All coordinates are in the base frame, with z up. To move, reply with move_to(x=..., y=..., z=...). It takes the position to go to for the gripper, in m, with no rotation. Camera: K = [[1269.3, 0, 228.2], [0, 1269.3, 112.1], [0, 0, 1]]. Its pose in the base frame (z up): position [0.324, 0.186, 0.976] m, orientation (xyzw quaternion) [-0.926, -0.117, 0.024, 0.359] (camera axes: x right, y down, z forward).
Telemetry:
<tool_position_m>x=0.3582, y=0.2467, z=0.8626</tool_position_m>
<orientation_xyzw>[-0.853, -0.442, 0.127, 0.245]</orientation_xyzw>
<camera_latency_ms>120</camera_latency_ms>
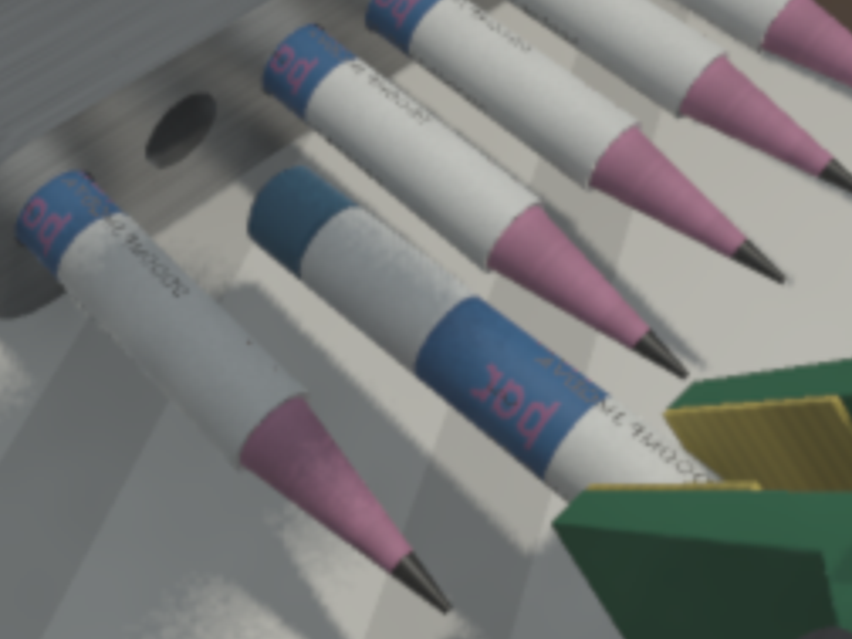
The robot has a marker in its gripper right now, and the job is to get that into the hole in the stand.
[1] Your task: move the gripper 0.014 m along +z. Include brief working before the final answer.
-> Now at x=0.3582, y=0.2467, z=0.8626
Move by x=0.0000, y=0.0000, z=0.0140
x: 0.3582 + 0.0000 = 0.3582
y: 0.2467 + 0.0000 = 0.2467
z: 0.8626 + 0.0140 = 0.8766
Answer: move_to(x=0.3582, y=0.2467, z=0.8766)
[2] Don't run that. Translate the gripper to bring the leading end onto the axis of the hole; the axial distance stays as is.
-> move_to(x=0.3582, y=0.2467, z=0.8601)
